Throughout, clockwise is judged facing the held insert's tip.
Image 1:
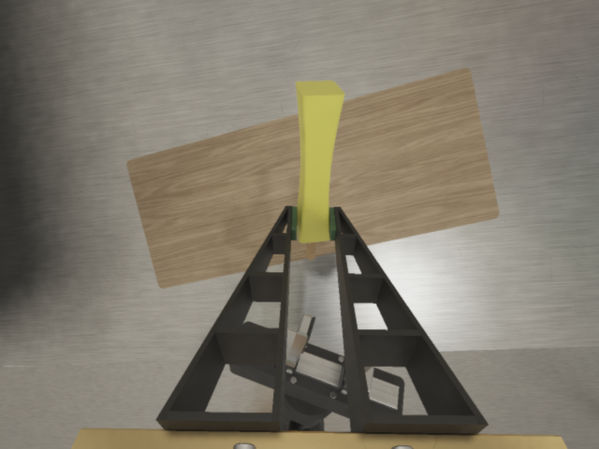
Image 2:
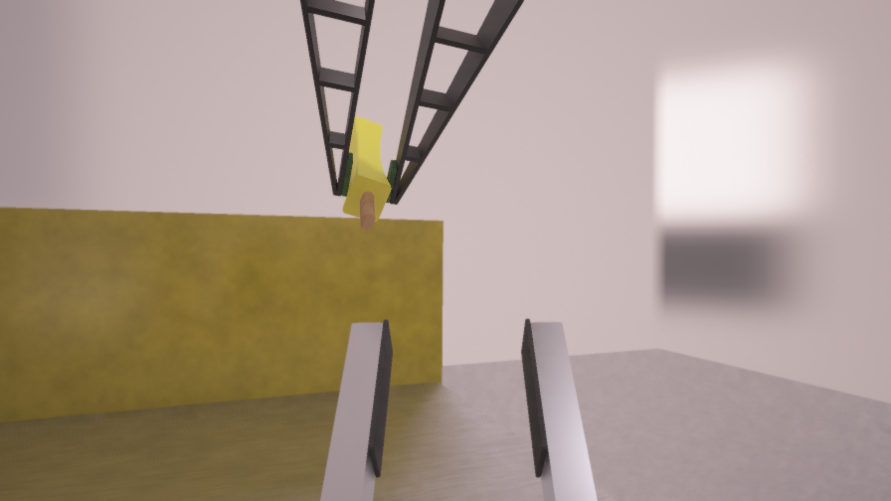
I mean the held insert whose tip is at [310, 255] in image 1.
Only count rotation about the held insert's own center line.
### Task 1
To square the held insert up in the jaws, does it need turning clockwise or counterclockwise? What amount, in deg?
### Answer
counterclockwise, 10°
